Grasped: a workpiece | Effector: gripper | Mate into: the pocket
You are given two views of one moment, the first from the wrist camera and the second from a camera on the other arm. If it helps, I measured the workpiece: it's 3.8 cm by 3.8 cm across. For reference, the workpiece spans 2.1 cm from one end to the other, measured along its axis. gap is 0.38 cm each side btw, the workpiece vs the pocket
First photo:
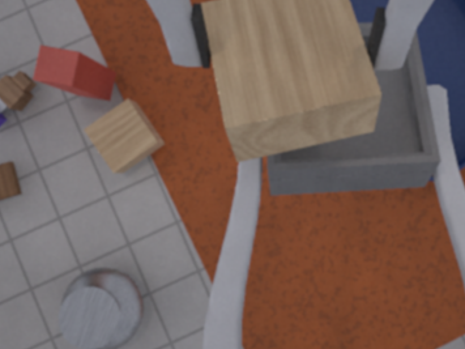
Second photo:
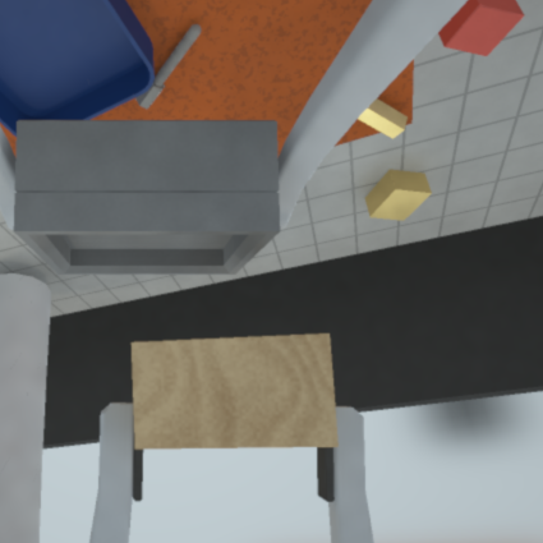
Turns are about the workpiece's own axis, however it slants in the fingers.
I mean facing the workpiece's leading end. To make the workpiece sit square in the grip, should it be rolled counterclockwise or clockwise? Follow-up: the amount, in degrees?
Counterclockwise, 13 deg

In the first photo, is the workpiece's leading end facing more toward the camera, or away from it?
Away
